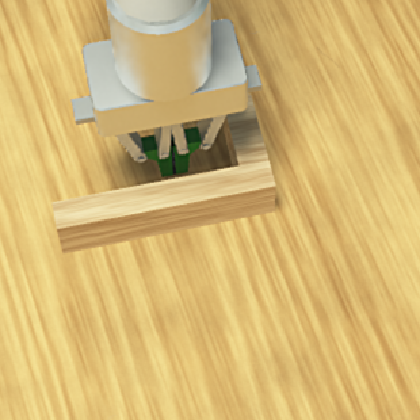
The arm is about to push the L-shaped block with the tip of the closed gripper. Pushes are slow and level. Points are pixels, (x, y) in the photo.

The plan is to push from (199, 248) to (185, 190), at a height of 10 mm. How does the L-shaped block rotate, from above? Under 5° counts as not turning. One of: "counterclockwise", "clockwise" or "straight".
straight

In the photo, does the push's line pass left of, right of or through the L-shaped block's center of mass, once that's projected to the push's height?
Through it

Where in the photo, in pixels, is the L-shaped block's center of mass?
(187, 189)

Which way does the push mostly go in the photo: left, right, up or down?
up
